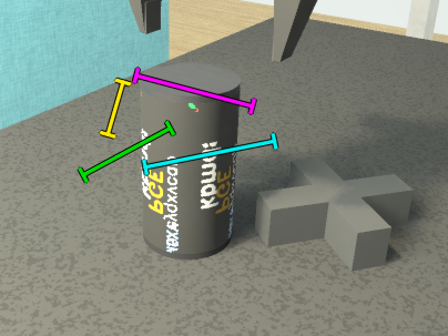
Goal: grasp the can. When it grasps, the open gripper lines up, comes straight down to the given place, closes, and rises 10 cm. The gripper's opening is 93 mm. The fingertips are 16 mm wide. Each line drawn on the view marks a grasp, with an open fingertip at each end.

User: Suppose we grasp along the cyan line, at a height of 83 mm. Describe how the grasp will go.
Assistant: It slips out as the fingers close.
